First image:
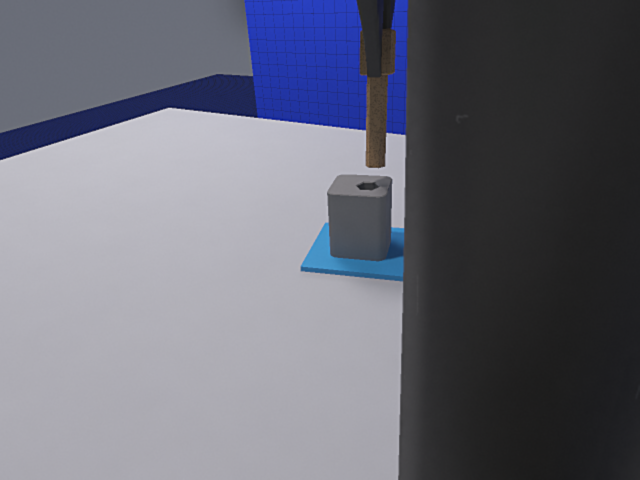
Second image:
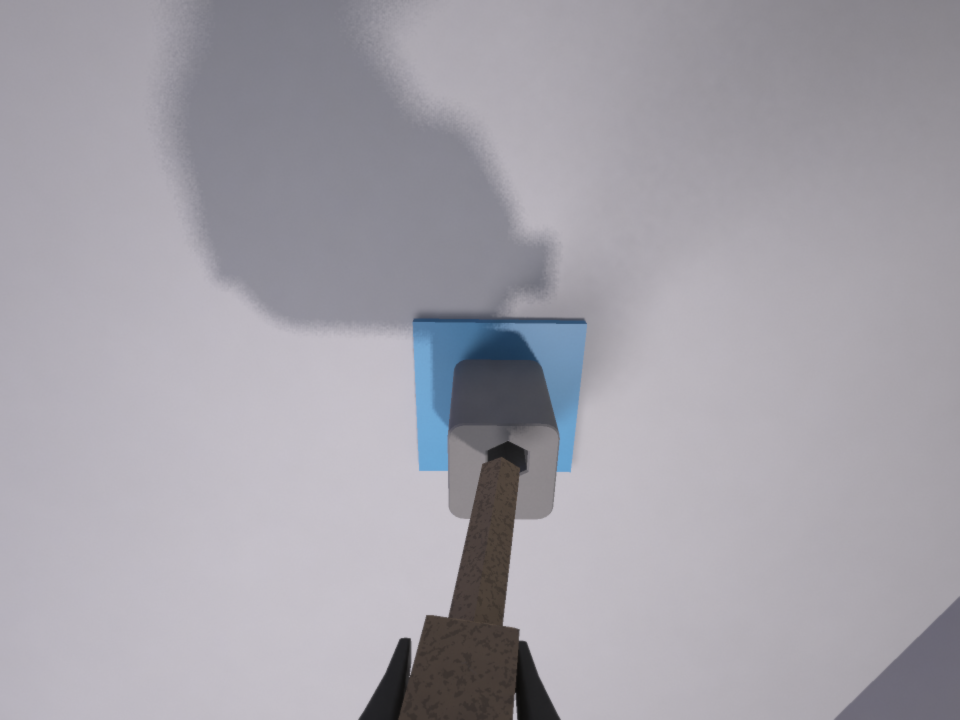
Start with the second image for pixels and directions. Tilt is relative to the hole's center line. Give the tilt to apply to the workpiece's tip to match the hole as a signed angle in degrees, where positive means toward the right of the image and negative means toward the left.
-8.2°

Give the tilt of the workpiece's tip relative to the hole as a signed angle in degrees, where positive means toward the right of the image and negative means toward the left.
+8.2°

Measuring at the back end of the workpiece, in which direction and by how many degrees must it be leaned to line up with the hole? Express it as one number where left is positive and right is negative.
-8.2°

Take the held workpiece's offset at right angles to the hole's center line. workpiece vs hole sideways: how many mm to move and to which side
2.5 mm, right

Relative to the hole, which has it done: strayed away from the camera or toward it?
toward
